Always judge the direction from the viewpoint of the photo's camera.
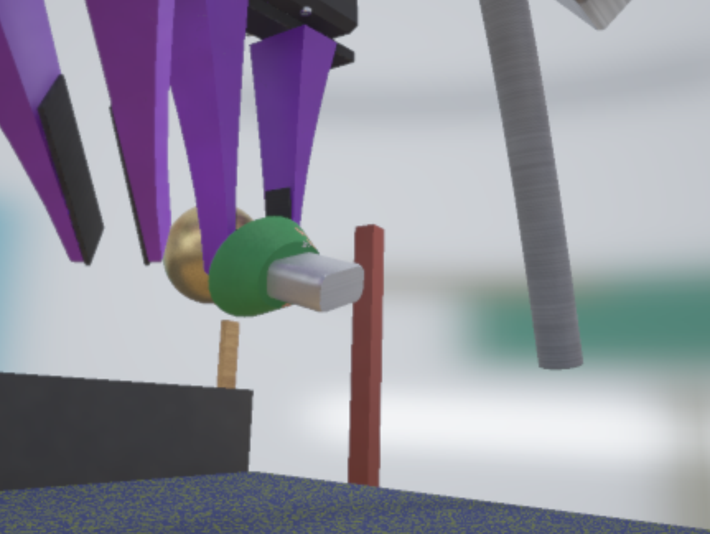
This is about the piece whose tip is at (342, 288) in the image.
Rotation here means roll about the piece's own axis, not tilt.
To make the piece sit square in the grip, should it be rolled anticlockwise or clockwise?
clockwise
